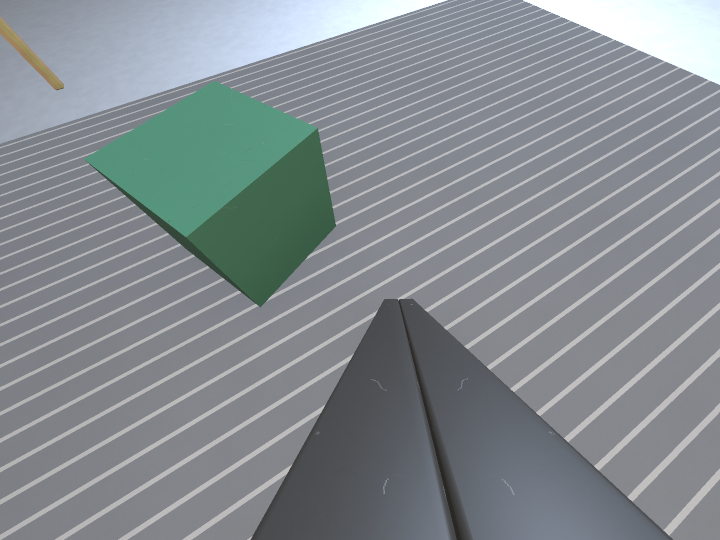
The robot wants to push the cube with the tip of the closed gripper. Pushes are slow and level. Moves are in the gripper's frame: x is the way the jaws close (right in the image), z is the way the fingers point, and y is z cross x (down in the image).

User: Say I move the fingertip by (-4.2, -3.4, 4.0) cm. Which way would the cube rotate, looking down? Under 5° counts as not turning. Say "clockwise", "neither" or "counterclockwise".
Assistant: counterclockwise

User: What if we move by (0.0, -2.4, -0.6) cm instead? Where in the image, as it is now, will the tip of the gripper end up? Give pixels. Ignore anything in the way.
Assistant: (401, 256)
